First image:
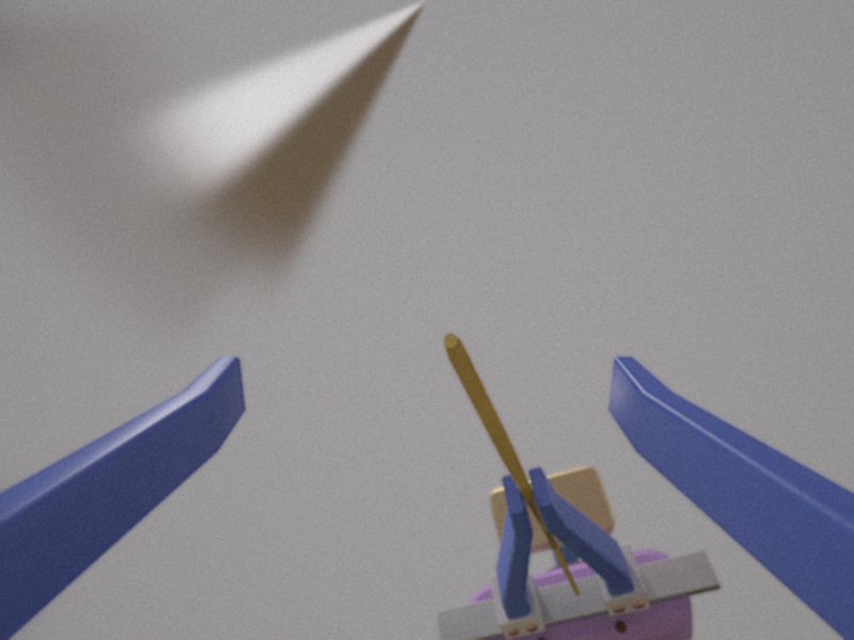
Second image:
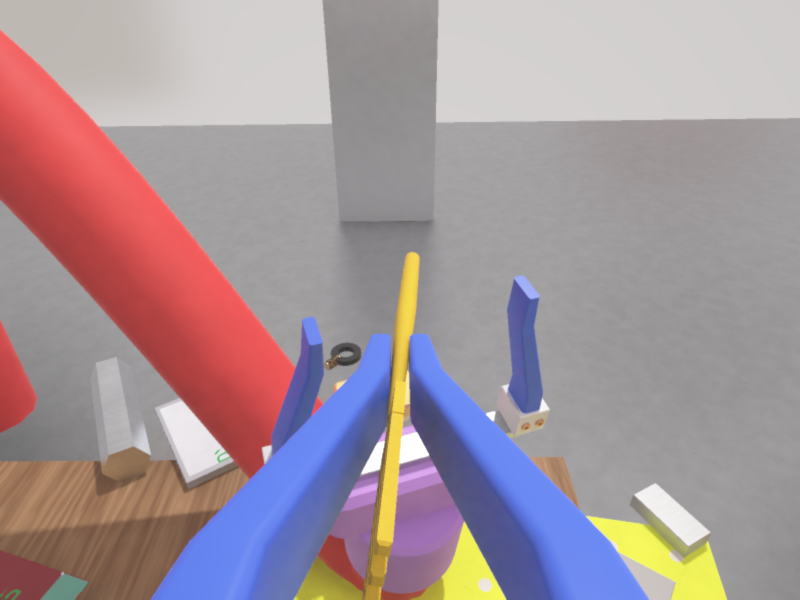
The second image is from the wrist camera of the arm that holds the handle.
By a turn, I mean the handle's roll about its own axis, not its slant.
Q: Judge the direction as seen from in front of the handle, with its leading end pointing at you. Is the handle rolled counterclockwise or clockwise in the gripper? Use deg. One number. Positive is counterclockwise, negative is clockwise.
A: +9

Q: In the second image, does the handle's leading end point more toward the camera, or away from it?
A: away

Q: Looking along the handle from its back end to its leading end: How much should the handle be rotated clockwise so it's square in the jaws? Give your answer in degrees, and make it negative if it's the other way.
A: -9

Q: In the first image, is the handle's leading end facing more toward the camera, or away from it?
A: toward
